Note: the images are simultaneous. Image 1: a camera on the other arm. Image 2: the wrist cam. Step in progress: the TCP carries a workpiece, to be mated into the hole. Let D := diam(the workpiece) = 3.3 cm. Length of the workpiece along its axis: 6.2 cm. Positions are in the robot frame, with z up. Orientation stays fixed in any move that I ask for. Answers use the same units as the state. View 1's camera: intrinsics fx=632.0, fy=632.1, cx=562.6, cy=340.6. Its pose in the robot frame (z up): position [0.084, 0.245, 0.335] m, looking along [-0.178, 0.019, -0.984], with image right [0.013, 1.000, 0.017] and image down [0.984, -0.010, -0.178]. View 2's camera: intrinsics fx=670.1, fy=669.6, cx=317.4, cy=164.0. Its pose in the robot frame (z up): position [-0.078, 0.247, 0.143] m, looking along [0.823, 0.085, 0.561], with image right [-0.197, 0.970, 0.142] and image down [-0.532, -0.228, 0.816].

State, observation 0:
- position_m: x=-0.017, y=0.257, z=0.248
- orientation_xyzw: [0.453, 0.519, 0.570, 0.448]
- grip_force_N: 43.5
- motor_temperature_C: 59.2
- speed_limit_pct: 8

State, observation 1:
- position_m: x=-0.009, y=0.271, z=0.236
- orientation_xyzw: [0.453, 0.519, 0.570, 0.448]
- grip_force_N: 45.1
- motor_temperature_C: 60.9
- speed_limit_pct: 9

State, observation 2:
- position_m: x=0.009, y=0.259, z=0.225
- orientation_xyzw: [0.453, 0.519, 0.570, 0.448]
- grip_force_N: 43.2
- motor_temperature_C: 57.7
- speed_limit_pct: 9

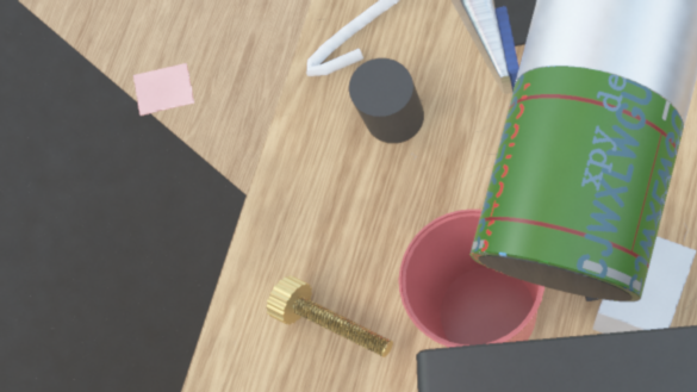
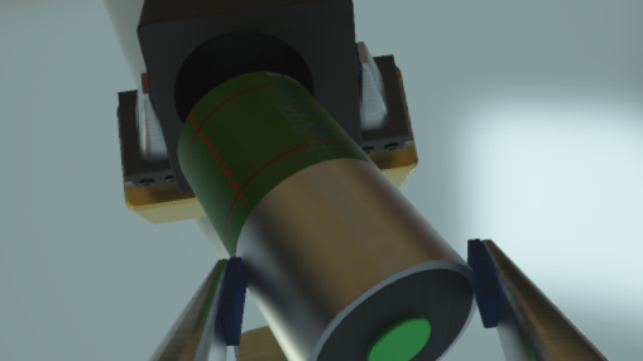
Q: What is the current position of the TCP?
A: x=0.009, y=0.259, z=0.225

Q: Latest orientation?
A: [0.453, 0.519, 0.570, 0.448]

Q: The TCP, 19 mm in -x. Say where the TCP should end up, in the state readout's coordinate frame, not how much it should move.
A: x=-0.010, y=0.259, z=0.225
